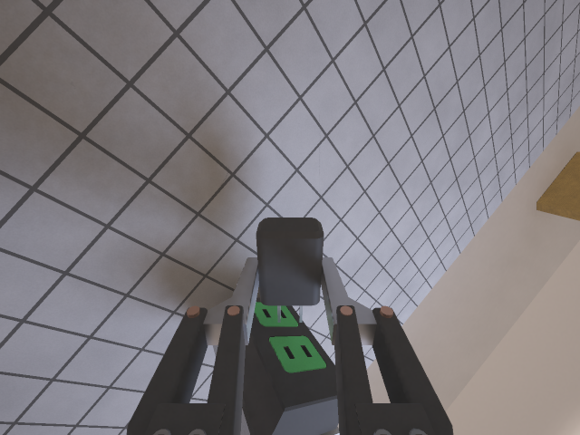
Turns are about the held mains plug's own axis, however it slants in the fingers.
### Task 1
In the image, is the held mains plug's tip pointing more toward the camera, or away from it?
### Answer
Away
